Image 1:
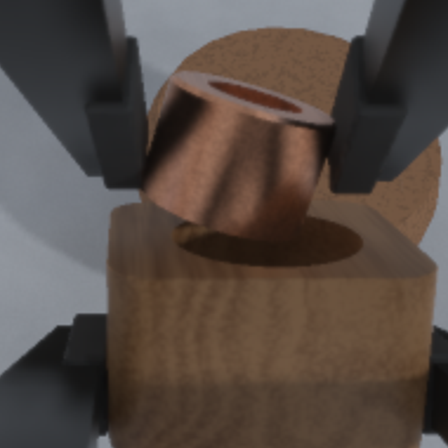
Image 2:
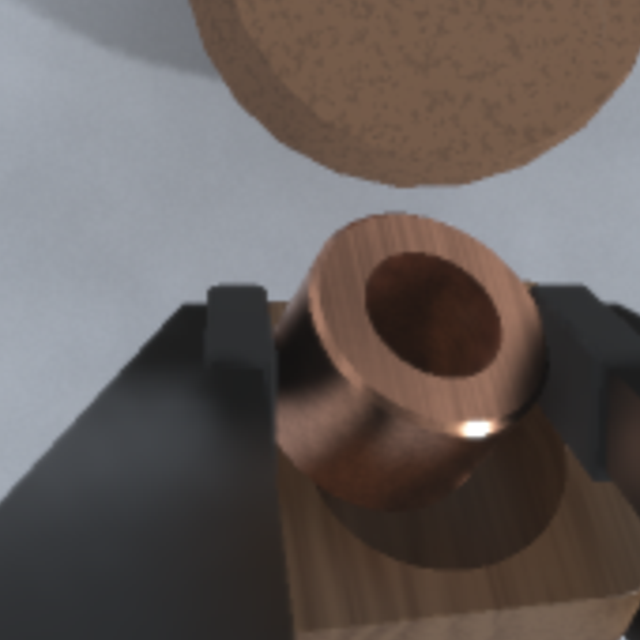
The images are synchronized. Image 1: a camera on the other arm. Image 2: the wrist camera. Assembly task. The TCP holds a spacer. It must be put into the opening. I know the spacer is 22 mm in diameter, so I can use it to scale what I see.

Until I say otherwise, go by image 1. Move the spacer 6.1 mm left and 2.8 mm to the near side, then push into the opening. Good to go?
Not yet. That move goes the wrong way. Tilt the spacer's back end 16° left, pivoting on its leading end. Move the spacer 6.1 mm right and 2.8 mm to the near side. Then slide it straight in.
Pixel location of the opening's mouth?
[265, 236]
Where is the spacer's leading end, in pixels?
[219, 205]
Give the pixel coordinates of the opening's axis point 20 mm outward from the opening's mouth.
[271, 80]
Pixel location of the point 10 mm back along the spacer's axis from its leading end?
[242, 134]
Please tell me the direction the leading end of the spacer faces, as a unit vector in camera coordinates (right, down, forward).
[-0.26, 0.92, 0.30]
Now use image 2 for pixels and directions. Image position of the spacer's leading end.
[370, 399]
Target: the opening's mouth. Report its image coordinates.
[434, 445]
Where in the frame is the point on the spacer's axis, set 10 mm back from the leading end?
[411, 343]
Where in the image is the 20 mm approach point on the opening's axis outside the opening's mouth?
[463, 322]
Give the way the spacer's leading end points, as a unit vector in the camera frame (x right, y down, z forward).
[-0.26, 0.65, 0.71]
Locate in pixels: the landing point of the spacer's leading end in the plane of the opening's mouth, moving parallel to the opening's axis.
[367, 417]
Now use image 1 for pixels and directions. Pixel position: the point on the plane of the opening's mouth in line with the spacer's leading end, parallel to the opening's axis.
[218, 228]
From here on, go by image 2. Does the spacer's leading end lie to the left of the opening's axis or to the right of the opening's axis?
Left
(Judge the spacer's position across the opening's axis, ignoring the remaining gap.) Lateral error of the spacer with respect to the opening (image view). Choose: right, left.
Left
